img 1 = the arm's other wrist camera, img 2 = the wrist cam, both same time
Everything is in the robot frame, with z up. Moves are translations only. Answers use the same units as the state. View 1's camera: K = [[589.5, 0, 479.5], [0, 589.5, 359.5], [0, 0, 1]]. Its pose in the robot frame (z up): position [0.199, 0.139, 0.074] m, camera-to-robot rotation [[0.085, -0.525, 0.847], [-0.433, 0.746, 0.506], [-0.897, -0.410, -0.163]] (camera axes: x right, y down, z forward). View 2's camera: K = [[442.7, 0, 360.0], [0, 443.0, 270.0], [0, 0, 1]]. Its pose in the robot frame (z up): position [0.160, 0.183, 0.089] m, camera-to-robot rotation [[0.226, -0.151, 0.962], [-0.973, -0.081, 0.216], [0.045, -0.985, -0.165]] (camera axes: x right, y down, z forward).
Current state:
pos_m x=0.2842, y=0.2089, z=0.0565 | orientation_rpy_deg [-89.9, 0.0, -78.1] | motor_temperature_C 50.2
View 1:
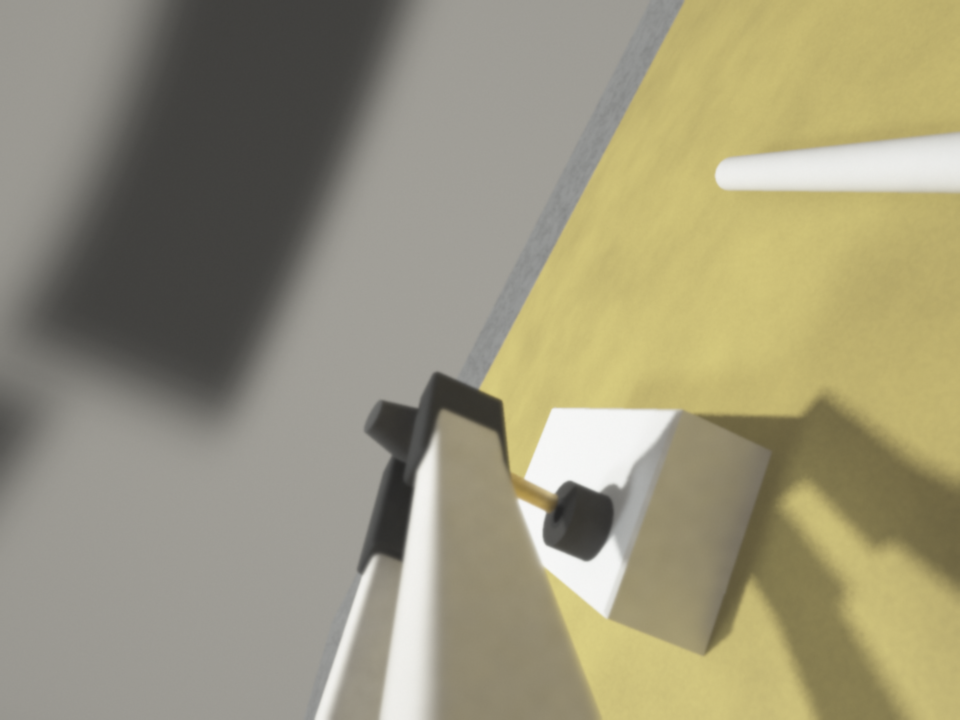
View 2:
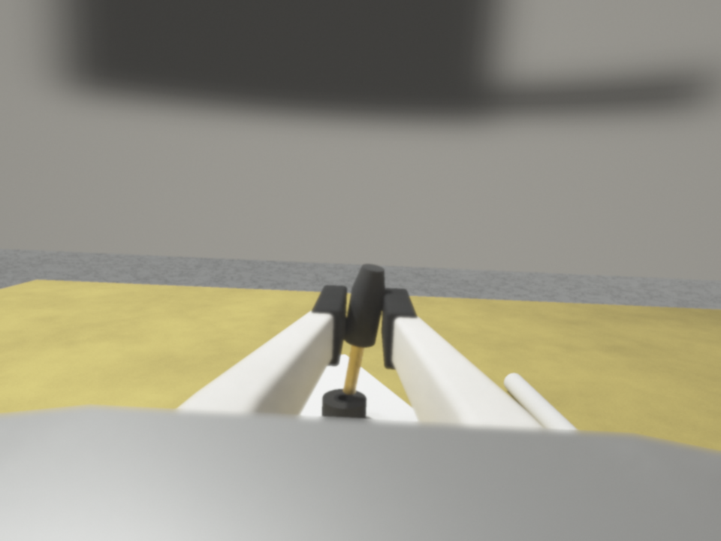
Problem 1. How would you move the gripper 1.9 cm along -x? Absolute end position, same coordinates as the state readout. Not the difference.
x=0.2652, y=0.2089, z=0.0565

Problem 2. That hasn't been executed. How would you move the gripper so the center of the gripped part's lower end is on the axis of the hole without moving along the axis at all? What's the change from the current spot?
x=-0.0003, y=0.0012, z=0.0000
